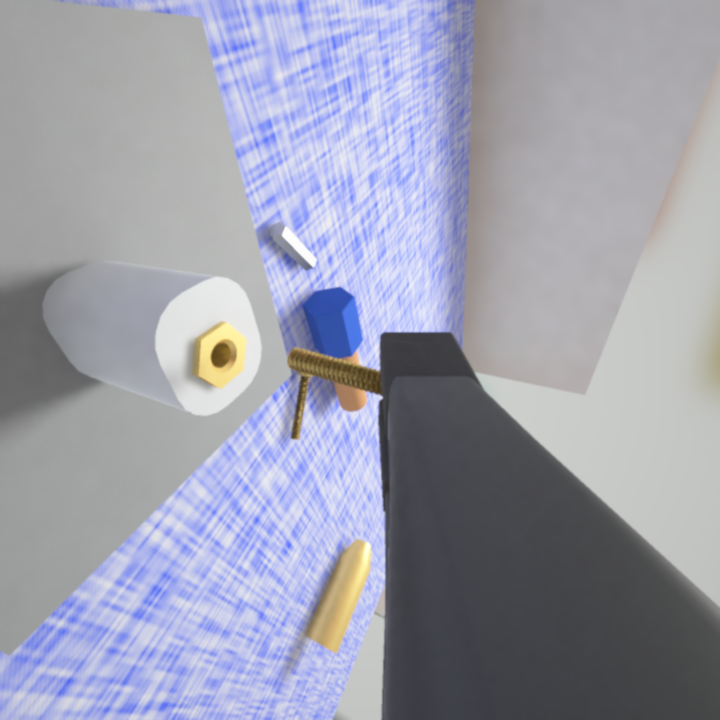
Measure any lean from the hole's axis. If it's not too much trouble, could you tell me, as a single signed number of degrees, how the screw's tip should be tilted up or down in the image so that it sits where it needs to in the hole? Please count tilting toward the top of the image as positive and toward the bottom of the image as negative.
-2.0°

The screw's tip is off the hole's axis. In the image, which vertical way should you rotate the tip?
Down

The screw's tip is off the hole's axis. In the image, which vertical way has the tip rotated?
Up

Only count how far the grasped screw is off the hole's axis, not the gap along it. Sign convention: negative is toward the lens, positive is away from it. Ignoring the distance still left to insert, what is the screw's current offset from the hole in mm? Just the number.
6.4

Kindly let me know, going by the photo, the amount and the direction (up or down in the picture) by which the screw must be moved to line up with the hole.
Down, 3.8 mm

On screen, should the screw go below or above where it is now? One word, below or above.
below

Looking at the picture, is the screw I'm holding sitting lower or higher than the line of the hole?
higher
